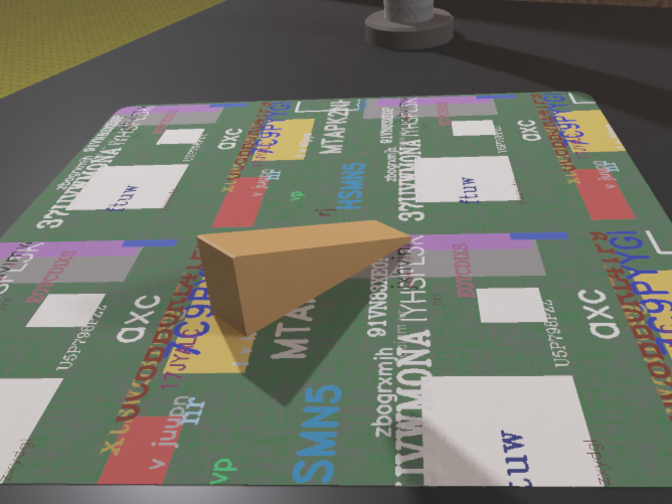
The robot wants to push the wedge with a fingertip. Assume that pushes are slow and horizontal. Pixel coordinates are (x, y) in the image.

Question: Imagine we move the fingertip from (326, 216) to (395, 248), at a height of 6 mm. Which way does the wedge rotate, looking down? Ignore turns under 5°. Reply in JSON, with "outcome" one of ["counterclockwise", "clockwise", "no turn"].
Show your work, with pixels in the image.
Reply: In the image, it goes mostly right.
The center of mass is at (290, 264). Projected to the push's height, it's at (292, 279).
The push's line passes above the center of mass.
Pushing right, above the center of mass, turns it clockwise.
Answer: {"outcome": "clockwise"}
